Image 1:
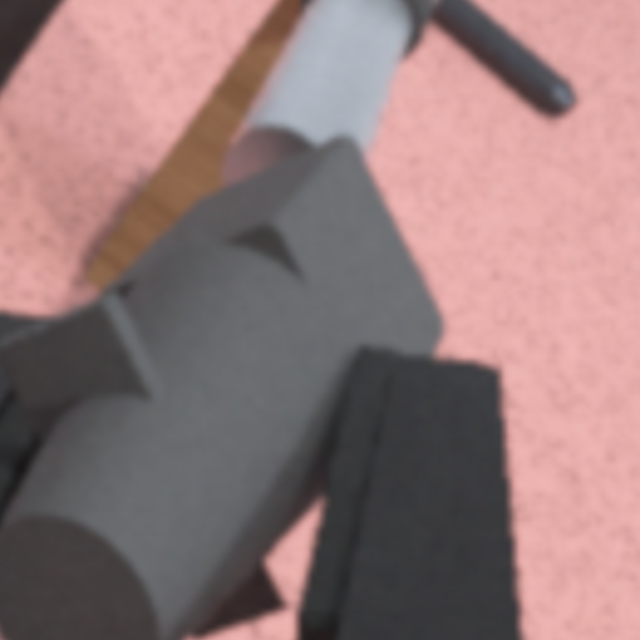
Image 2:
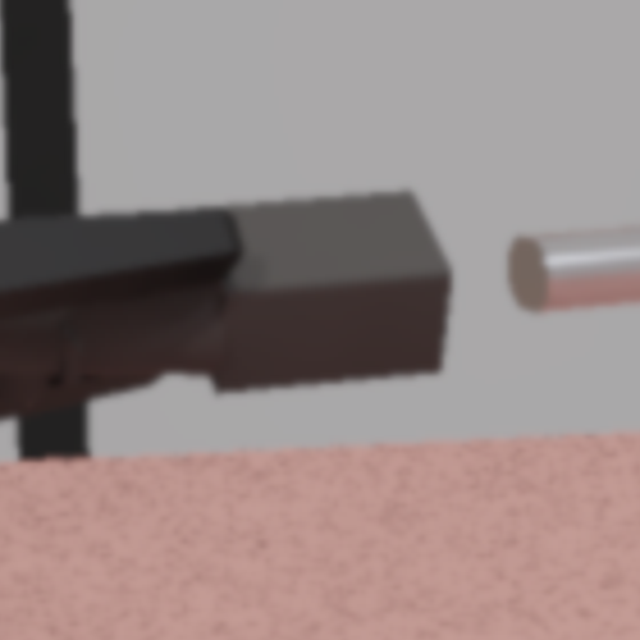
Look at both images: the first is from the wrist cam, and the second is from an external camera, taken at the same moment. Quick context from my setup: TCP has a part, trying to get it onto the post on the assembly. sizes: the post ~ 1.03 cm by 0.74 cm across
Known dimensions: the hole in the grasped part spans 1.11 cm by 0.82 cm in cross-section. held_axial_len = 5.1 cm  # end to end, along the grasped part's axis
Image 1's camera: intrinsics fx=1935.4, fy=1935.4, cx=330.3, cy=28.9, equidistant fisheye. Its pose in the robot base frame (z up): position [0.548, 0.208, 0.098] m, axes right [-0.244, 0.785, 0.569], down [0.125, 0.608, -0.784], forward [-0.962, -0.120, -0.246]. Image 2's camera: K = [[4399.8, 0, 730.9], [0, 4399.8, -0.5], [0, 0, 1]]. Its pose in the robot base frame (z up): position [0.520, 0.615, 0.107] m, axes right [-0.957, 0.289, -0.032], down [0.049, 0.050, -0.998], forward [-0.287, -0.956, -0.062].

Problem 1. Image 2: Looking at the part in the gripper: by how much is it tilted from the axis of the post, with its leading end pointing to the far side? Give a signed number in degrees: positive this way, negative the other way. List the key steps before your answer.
If it were straight, the part would be seen about 68° from end-on
It's seen about 74° from end-on
Its rear end leans 74 - 68 = 6° to the far side, so its leading end points to the near side
=> -6

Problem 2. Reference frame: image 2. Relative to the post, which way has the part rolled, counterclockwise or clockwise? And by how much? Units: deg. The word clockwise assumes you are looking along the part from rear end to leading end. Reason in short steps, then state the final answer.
Across its leading end, its midline runs from (421, 332) to (433, 228)
Matched to the post, that would run from (430, 343) to (424, 218)
So it's rolled about 28° clockwise
=> 28° clockwise

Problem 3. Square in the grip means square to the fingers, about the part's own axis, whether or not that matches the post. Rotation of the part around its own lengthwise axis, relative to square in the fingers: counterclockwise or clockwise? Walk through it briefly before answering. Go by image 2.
Across its leading end, its midline runs from (421, 332) to (433, 228)
Square in the fingers, that would run from (414, 307) to (441, 253)
So it's rolled about 31° counterclockwise
=> Counterclockwise

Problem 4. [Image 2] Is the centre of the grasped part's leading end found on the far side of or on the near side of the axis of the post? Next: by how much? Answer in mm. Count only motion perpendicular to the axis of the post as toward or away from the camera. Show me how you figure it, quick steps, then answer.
Image 2: leading end at (427, 281), post at (527, 274)
Image 1: leading end at (321, 266), post at (289, 184)
Let g be the gap along the axis, d the offset away from image 2's camera, and s the offset downward in image 2
s ≈ -0.3 mm
In image 2 it looks 9.7 mm out along the axis: 0.92 g + 0.4 d = 9.7
In image 1 it looks 4.1 mm across the axis (right is positive): -1.0 d - 0.08 s = 4.1
Solving: g = 12.3 mm, d = -4.1 mm
=> 4.1 mm to the near side
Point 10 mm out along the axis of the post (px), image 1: (269, 229)
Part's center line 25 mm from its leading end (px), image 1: (226, 397)
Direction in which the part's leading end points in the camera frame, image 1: [0.20, -0.17, 0.96]
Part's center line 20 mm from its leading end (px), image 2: (225, 298)
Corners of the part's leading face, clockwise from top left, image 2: (412, 186), (455, 272), (443, 377), (401, 289)
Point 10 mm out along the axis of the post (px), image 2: (434, 283)
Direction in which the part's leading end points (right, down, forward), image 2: [0.94, -0.06, 0.34]
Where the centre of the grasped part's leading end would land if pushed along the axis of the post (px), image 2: (544, 270)
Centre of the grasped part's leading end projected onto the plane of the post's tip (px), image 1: (340, 208)

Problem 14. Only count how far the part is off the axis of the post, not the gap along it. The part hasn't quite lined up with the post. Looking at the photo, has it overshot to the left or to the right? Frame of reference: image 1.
It has overshot to the right.

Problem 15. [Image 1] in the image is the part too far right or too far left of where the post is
too far right

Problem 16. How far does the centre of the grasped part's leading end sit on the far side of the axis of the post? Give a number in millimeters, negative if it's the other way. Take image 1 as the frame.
0.3
